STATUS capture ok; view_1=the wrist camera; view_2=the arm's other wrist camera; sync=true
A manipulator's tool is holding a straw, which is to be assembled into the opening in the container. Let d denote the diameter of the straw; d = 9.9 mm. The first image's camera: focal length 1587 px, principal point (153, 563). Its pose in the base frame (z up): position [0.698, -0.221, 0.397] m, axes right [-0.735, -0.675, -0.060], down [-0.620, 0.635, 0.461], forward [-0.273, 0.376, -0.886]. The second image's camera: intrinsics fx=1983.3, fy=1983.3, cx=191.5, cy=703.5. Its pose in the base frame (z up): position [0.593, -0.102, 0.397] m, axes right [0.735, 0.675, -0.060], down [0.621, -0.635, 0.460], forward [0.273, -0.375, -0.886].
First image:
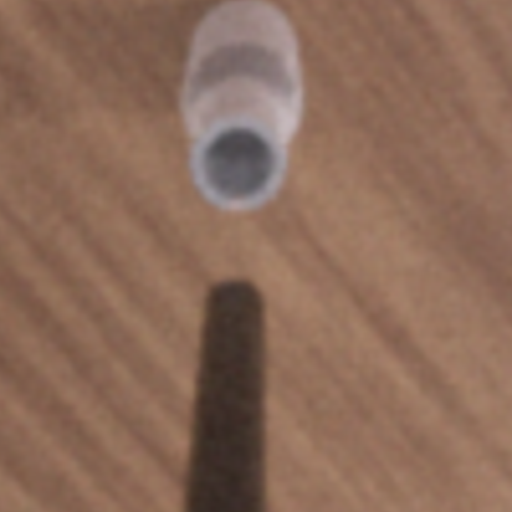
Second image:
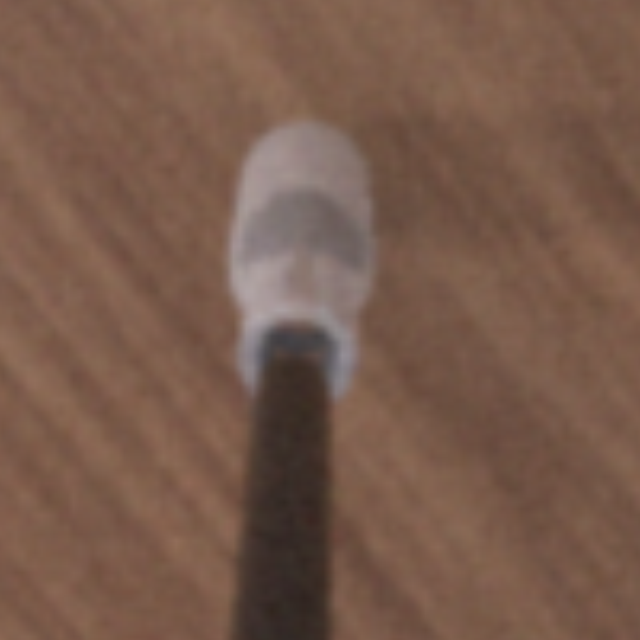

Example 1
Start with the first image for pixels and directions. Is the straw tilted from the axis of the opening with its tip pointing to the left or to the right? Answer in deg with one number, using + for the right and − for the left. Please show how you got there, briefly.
Tip at (234, 308)
50 mm back along its center line: (228, 433)
If it were straight, that would be at (228, 433)
The difference has a component of 0.0 px to the right
At about 7.86 px/mm, that's 0.0 / 7.86 = 0.0 mm
Its rear end leans asin(0.0 / 50) = 0° that way
So: 0

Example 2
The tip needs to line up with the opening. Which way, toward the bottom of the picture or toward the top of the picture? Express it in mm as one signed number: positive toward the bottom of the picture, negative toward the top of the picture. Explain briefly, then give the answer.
Tip at (234, 308), opening at (238, 164)
Gap along the axis ≈ 47.6 mm
Pushed straight in, it lands at (238, 225)
Its miss has a component of 61.0 px toward the bottom of the picture
Scale that way ≈ 5.52 px/mm
Offset = 61.0 / 5.52 = 11.1 mm
So: -11.1
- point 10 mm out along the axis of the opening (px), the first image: (237, 177)
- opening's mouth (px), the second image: (297, 361)
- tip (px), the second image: (292, 393)
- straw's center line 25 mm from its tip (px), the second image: (289, 463)
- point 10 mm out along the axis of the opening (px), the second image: (296, 382)
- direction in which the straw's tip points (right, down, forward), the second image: [0.06, -0.46, 0.89]
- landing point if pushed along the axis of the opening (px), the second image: (297, 288)
